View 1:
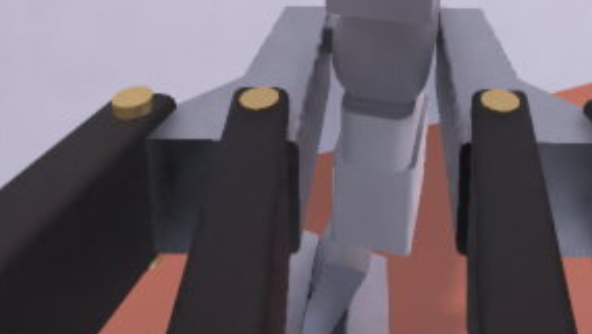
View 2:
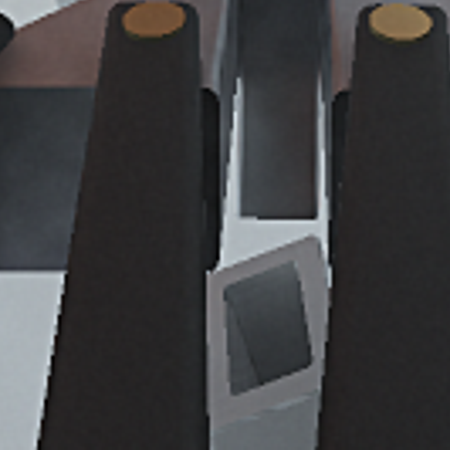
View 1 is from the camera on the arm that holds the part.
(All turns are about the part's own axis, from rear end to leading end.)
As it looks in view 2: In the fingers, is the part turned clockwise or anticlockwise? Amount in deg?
Anticlockwise, 10 degrees

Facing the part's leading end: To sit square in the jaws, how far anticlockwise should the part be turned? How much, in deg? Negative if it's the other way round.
-10

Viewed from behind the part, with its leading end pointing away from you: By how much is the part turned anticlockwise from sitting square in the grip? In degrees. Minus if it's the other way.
-10
